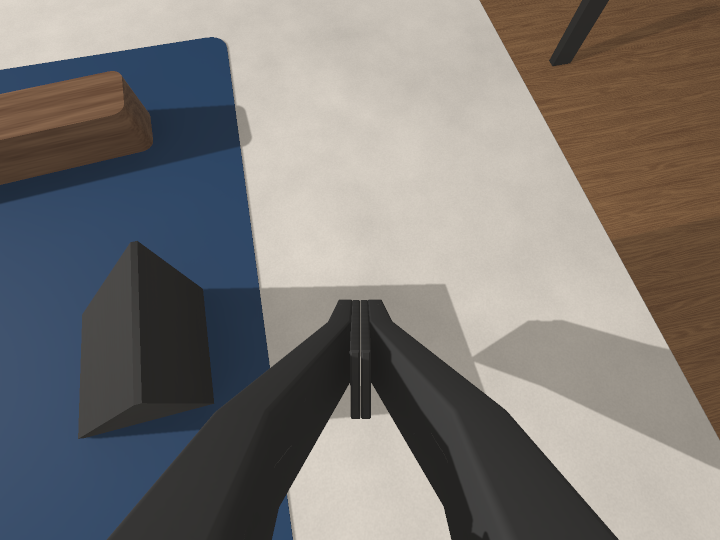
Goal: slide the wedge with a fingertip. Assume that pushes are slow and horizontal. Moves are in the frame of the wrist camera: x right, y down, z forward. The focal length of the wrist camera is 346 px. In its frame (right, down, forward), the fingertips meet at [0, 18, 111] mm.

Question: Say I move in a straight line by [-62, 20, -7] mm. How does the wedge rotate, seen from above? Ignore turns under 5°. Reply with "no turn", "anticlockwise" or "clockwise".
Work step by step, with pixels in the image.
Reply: The push goes from [360, 326] to [152, 396].
In the image, it goes mostly left.
The center of mass is at [142, 347]. Projected to the push's height, it's at [120, 341].
The push's line passes below the center of mass.
Pushing left, below the center of mass, turns it clockwise.
Answer: clockwise

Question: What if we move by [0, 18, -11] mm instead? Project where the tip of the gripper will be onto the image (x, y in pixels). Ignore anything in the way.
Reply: [360, 394]

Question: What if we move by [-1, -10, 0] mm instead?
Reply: [356, 296]
